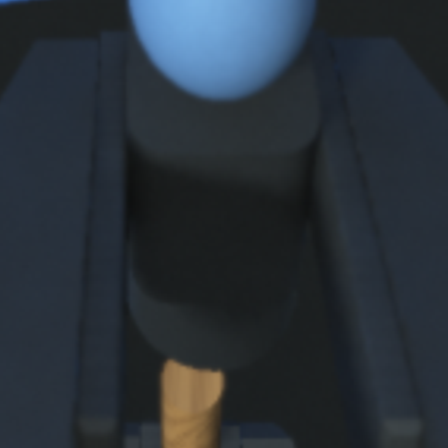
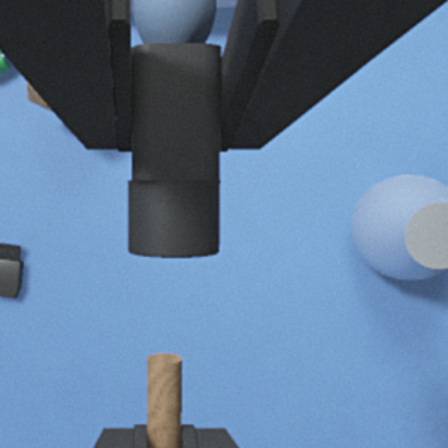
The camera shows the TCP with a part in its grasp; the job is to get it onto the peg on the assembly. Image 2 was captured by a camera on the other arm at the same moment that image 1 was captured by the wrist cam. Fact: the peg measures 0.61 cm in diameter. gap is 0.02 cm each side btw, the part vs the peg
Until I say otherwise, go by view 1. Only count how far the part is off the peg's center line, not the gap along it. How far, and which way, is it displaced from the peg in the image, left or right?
1.4 mm right

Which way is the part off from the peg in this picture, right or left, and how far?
Right, 1.4 mm

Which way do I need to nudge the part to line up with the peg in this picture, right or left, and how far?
Left, 1.4 mm
